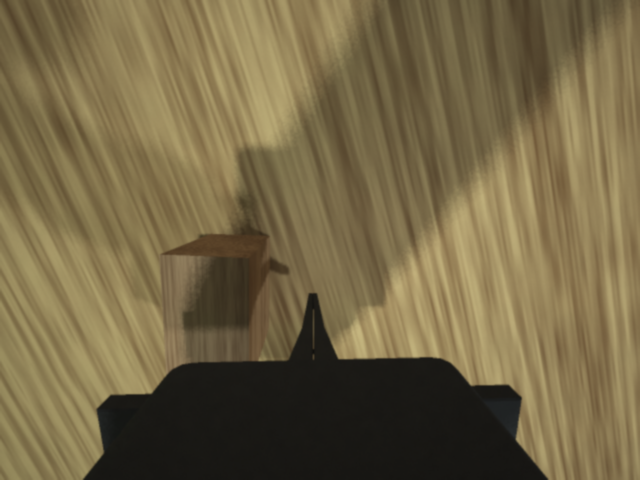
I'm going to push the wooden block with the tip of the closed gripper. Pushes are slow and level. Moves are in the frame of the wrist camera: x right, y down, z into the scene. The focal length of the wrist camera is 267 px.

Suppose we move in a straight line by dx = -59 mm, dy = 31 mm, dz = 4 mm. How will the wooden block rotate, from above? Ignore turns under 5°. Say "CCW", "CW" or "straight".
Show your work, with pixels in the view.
The push goes from (312, 296) to (223, 341).
In the view, it goes mostly left.
The center of mass is at (227, 300). Projected to the push's height, it's at (230, 295).
The push's line passes below the center of mass.
Pushing left, below the center of mass, turns it clockwise.
Answer: CW
